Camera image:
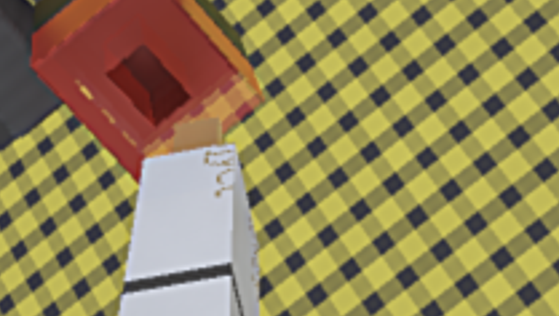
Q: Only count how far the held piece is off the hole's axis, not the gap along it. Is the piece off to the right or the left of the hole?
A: It's off to the right.
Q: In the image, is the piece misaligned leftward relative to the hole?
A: No
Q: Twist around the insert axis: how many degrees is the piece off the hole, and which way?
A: 27°, clockwise
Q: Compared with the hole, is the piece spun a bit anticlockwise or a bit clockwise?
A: clockwise
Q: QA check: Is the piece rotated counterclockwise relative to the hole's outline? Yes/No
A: No
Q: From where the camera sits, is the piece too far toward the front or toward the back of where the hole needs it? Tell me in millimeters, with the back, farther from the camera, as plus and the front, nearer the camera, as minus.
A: +3 mm
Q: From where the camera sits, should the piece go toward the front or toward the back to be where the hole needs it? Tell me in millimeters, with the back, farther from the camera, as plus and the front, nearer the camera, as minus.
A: -3 mm
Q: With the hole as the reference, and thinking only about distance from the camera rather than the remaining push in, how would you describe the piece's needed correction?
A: Closer to the camera
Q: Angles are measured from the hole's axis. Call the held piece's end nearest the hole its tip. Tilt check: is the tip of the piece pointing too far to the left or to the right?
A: right
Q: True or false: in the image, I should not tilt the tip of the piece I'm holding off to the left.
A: False
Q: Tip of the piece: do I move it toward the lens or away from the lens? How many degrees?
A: Away from the lens, 2°
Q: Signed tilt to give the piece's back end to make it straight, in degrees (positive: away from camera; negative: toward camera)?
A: -2°
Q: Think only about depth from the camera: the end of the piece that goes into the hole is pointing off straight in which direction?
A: Toward the camera
